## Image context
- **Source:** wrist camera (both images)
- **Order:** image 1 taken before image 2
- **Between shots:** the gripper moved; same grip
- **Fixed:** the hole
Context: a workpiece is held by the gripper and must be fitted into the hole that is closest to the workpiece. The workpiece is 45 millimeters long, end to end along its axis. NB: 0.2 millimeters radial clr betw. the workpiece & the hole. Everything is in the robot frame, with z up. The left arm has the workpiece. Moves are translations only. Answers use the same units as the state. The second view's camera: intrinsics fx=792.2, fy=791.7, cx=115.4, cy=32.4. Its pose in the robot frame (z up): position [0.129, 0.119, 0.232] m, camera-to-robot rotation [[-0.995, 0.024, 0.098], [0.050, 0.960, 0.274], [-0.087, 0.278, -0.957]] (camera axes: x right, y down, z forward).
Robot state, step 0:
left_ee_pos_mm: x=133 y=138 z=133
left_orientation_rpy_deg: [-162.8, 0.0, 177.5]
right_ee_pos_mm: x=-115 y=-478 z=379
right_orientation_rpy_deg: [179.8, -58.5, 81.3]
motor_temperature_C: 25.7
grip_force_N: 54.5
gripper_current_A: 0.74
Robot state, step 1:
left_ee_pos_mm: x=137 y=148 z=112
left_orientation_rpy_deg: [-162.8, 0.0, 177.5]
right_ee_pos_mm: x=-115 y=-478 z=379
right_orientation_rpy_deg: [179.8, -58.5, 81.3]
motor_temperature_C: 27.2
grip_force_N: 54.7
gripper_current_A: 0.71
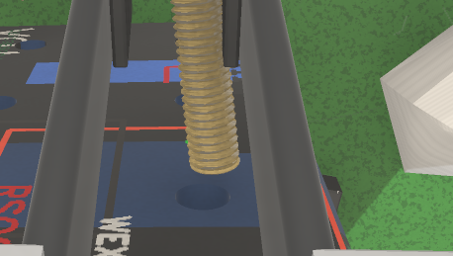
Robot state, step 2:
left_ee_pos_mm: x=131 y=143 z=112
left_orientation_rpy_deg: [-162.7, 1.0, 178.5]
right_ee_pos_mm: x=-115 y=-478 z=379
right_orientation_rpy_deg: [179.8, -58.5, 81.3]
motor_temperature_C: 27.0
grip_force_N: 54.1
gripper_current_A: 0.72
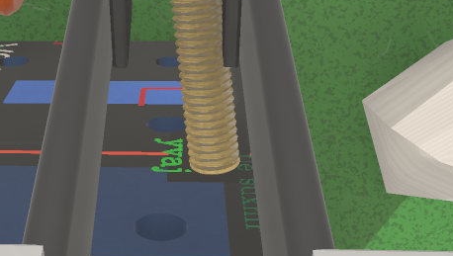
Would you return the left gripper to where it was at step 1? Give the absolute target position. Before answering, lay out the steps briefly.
Now at x=131 y=143 z=112
Move by x=6 y=5 z=0
x: 131 + 6 = 137
y: 143 + 5 = 148
z: 112 + 0 = 112
So: x=137 y=148 z=112

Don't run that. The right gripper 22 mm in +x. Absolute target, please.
x=-93 y=-478 z=379

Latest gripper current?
0.72 A
